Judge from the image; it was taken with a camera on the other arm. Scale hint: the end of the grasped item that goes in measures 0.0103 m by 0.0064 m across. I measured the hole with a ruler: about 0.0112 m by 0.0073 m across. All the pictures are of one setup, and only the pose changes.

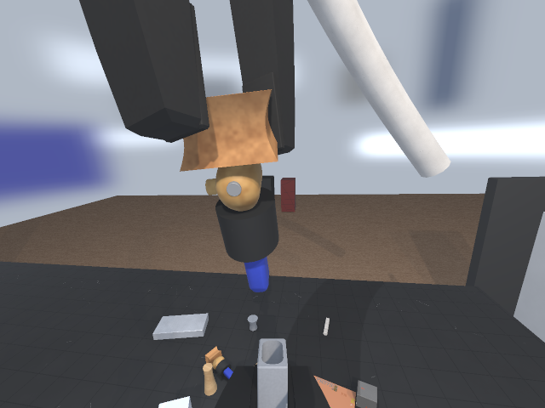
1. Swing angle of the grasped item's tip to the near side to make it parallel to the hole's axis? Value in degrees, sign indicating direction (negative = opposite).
23.6
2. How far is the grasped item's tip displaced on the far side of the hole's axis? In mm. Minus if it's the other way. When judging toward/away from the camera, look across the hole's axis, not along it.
0
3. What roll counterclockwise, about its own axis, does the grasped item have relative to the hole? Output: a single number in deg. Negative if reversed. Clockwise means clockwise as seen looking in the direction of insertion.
-1.6
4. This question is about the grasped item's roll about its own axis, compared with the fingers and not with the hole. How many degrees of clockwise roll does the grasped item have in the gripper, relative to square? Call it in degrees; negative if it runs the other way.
-30.5
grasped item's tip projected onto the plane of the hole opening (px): (260, 351)
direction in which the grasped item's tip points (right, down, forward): [0.11, 0.88, 0.46]
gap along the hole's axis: 25 mm

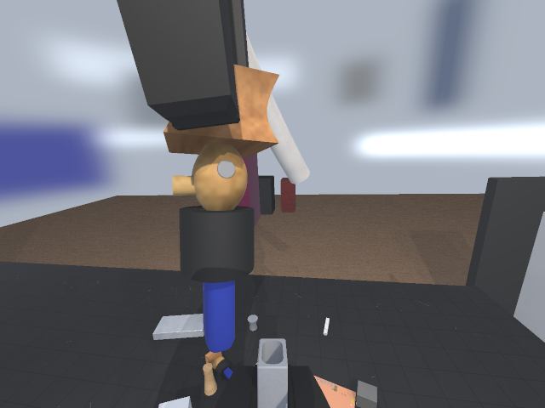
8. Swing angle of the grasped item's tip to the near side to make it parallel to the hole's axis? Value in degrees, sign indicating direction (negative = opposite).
0.1
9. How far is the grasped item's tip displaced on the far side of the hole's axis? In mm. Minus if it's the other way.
-22
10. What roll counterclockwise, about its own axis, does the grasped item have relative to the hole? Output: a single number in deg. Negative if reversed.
22.7
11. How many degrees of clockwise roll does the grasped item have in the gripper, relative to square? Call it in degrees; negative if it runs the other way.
-22.7
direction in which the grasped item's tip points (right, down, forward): [-0.01, 1.00, 0.07]
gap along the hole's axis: 21 mm

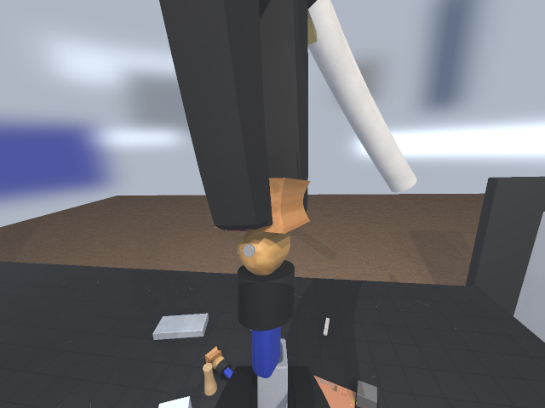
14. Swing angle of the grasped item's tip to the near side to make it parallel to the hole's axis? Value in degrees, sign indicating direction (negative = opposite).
0.0
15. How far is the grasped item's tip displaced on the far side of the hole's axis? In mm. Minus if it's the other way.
-8
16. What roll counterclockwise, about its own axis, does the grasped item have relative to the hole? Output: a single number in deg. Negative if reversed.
-24.8
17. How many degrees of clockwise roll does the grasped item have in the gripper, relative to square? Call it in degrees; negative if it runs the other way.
0.0
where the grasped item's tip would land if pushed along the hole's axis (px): (266, 370)
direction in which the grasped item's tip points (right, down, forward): [0.00, 1.00, 0.07]
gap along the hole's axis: 1 mm

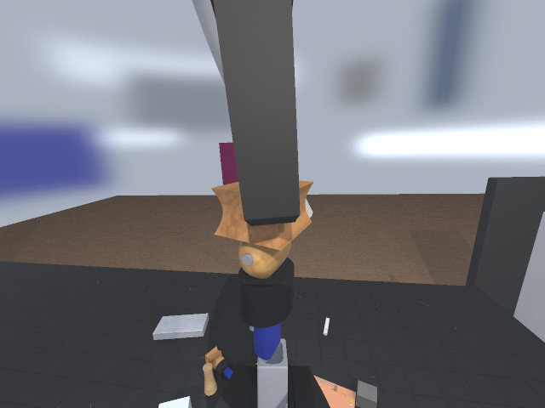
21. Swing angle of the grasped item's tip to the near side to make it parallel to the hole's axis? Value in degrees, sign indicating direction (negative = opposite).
11.0
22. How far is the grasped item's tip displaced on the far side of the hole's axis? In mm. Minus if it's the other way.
0
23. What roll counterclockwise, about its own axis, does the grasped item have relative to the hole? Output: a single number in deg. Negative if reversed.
-28.4
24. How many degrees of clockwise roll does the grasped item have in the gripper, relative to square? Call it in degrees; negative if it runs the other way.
28.5
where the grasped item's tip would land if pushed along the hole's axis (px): (268, 351)
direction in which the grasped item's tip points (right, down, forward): [0.00, 0.97, 0.26]
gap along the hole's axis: 1 mm

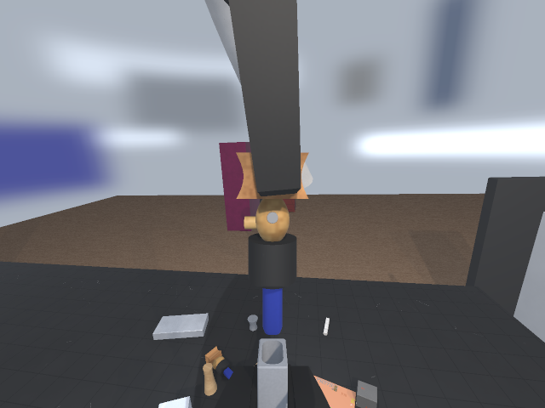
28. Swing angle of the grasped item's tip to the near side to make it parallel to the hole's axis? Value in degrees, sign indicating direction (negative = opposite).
0.0
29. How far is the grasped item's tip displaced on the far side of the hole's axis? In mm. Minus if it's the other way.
0
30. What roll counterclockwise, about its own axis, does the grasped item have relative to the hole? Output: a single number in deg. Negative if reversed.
0.0
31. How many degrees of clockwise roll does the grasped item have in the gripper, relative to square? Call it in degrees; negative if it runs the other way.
0.0
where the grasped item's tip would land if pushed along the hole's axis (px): (272, 351)
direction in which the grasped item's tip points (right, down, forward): [0.00, 1.00, 0.07]
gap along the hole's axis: 9 mm

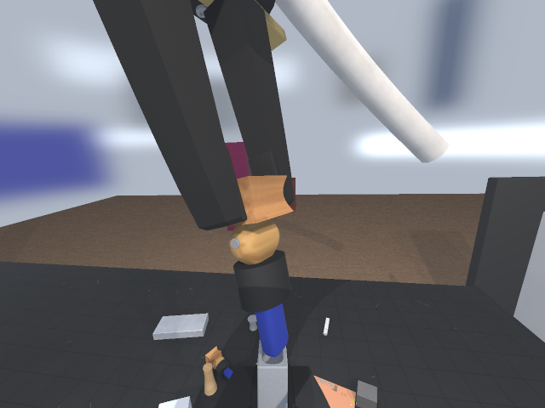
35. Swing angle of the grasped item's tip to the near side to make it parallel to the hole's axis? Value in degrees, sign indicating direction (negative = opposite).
-2.4
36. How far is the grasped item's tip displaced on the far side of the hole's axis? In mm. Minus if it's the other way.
-1
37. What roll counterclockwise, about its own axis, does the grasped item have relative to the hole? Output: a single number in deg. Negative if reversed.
-32.3
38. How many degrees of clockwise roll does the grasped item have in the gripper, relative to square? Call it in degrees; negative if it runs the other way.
-0.2
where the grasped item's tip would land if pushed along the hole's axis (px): (276, 353)
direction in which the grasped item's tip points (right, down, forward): [0.18, 0.98, 0.02]
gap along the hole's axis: 2 mm

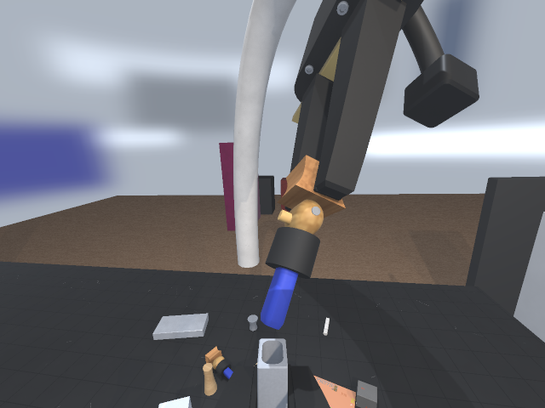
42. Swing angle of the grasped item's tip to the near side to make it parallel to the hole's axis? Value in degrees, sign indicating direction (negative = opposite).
-25.6
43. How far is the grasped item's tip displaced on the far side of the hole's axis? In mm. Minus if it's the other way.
-4
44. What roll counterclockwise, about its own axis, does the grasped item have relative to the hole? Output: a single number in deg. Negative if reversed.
12.3
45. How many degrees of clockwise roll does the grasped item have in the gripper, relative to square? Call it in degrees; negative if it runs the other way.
1.2
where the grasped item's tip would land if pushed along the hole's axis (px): (269, 359)
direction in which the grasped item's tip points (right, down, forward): [-0.33, 0.87, -0.35]
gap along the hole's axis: 12 mm

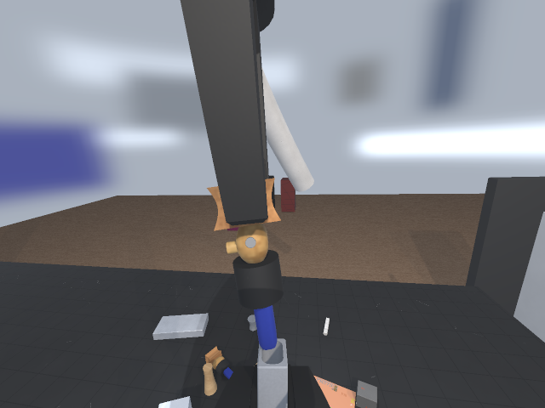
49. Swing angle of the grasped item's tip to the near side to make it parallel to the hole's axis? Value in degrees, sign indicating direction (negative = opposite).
0.1
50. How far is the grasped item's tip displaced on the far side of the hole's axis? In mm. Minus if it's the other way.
4
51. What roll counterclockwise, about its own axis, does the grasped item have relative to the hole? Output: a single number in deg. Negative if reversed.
2.3
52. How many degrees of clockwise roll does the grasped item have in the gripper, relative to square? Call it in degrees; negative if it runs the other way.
-3.5
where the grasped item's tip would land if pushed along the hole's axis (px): (268, 344)
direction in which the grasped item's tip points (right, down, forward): [0.15, 0.99, 0.07]
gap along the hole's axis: 1 mm
